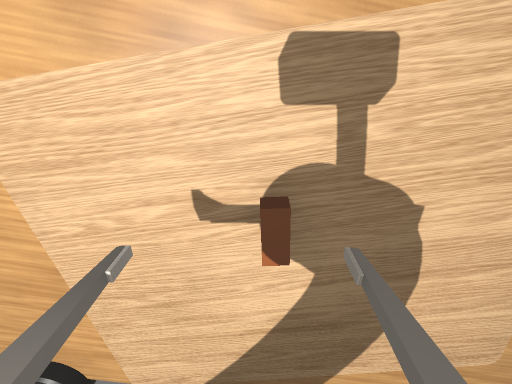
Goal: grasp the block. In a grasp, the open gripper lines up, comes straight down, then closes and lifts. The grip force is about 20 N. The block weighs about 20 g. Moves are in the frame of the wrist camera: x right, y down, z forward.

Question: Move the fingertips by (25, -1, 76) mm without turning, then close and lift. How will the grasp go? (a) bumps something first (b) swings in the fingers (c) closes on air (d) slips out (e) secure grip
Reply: e

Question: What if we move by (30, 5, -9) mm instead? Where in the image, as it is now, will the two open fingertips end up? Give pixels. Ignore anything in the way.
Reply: (191, 266) and (421, 268)

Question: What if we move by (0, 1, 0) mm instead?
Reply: (132, 252) and (343, 254)
